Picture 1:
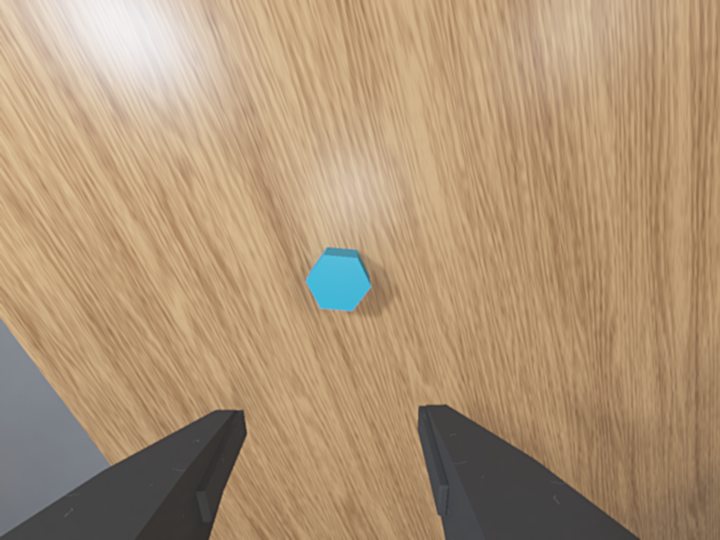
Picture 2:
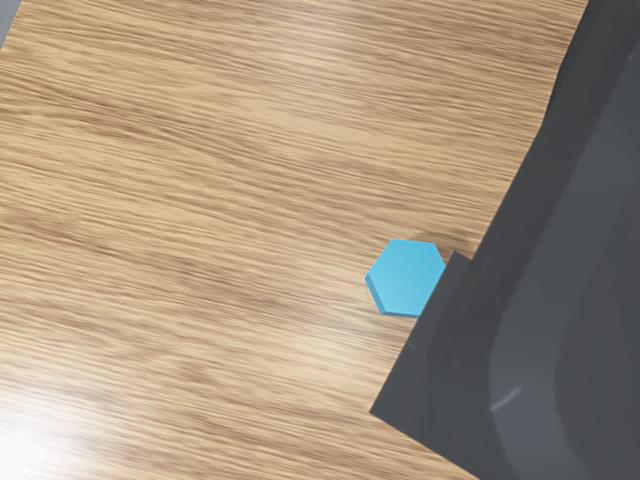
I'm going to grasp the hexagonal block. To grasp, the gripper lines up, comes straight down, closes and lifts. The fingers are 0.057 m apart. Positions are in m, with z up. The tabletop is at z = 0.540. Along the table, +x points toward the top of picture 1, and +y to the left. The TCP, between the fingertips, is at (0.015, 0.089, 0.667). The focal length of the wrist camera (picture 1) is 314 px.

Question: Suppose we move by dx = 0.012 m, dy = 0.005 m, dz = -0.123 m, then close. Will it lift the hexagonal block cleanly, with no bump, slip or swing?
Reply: Yes.

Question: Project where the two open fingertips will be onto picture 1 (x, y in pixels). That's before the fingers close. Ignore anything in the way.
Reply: (296, 272) and (378, 270)

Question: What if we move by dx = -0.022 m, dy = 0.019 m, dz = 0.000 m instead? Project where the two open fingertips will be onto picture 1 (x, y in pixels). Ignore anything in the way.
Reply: (199, 472) and (360, 468)

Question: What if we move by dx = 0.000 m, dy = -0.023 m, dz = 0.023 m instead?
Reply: (304, 487) and (520, 482)
